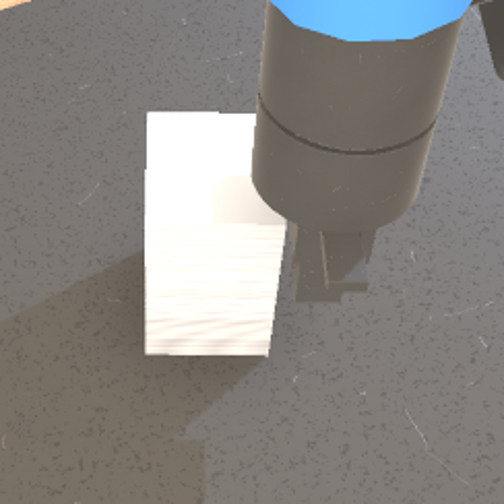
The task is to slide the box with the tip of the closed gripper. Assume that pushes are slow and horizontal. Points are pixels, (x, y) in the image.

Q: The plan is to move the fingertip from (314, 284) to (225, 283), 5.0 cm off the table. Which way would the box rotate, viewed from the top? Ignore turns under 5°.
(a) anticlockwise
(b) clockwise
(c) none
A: b
